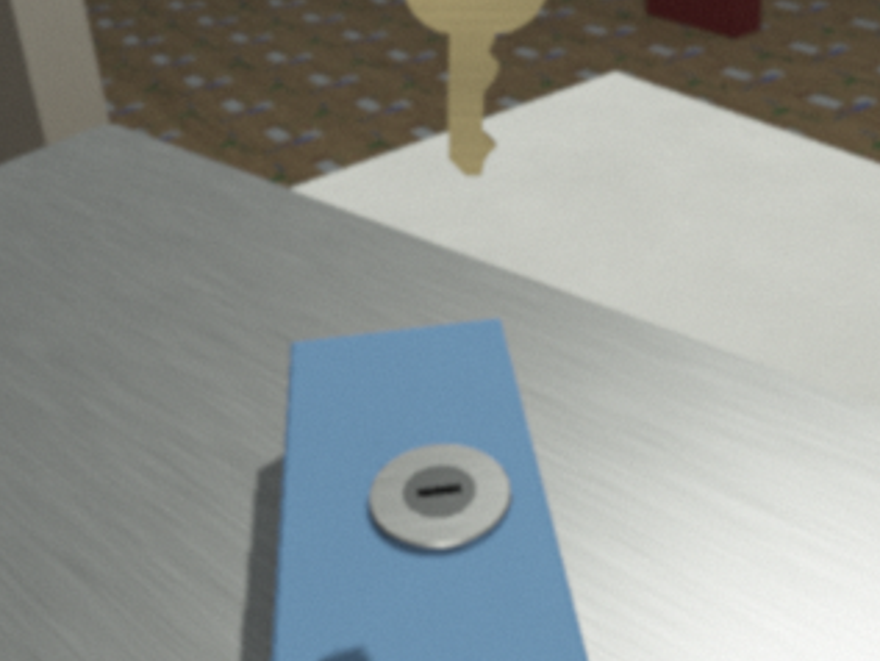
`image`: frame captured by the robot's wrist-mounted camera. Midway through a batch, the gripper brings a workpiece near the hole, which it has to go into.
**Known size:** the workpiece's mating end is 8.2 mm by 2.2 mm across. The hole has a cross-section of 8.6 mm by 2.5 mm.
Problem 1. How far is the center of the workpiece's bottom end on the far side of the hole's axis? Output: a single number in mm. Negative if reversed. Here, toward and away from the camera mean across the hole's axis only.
-2.7
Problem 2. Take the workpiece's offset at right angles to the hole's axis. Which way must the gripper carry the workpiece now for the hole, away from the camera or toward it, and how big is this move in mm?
Away from the camera, 2.7 mm.
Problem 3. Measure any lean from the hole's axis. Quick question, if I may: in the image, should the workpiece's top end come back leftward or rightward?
It should come back 5° leftward.
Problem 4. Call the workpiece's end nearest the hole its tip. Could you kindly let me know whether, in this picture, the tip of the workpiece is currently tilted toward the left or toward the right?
The tip is tilted toward the left.
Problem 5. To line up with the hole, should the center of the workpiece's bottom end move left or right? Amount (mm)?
left, 11.1 mm
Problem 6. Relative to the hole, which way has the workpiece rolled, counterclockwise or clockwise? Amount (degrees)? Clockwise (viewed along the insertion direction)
clockwise, 4°
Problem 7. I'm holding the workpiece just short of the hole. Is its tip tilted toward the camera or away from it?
Toward the camera.
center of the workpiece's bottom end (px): (473, 173)
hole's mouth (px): (439, 490)
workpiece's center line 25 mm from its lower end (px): (475, 25)
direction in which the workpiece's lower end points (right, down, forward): [0.01, 0.95, 0.31]
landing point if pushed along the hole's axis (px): (498, 496)
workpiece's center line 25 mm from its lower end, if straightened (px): (462, 29)
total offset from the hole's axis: 11.4 mm
